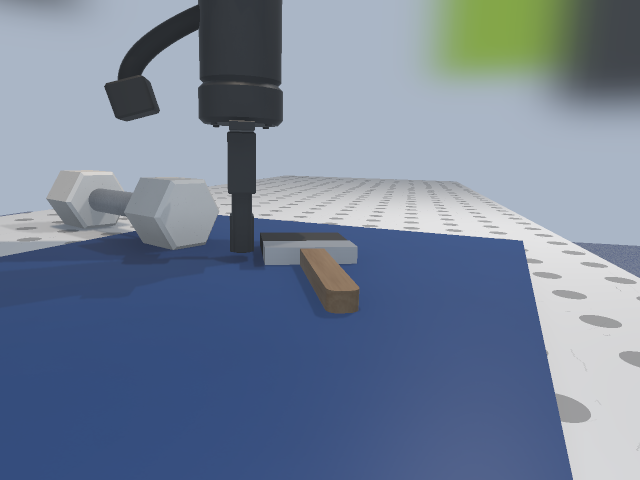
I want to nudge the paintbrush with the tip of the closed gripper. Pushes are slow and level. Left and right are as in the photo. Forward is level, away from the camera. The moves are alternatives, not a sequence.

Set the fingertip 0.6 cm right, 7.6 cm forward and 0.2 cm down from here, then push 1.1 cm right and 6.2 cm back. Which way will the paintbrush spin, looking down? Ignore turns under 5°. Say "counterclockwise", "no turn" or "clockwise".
counterclockwise

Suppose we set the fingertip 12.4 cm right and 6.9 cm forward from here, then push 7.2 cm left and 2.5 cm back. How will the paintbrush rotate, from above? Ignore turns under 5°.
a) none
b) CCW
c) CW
b

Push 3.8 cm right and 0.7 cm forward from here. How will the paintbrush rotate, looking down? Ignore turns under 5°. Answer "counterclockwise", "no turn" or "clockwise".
clockwise

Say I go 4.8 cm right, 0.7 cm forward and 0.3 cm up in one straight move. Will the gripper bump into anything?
Yes.

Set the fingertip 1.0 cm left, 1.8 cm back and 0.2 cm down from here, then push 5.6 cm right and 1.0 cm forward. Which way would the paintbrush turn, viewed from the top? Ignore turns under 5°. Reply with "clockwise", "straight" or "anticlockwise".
straight

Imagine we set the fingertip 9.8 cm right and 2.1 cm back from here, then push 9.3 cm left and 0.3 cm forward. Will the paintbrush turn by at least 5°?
Yes

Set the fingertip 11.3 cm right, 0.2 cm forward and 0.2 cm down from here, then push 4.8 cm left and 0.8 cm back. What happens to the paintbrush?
It slides along with almost no turn.

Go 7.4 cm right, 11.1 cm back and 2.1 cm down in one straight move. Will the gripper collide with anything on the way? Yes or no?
Yes

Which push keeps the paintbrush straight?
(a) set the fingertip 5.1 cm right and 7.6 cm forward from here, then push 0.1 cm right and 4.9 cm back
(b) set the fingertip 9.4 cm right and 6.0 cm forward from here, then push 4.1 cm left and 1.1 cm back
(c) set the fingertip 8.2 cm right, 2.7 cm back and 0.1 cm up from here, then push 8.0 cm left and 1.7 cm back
(a)

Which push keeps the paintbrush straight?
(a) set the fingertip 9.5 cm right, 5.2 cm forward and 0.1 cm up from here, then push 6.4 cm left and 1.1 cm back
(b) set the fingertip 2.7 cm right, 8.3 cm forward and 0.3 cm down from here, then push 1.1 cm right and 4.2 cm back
(b)

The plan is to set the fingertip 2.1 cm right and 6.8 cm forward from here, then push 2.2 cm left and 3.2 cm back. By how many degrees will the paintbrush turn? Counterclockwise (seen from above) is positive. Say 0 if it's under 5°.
19

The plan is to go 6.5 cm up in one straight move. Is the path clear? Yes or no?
Yes

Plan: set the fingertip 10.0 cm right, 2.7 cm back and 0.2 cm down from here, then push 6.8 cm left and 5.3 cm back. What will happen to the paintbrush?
It slides, and turns clockwise by about 30° (seen from above).

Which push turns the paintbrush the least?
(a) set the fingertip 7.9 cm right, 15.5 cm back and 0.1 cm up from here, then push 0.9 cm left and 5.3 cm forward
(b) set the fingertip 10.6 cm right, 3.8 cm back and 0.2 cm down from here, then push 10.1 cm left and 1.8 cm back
(a)

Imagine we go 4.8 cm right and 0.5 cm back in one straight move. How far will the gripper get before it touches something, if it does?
About 0.9 cm
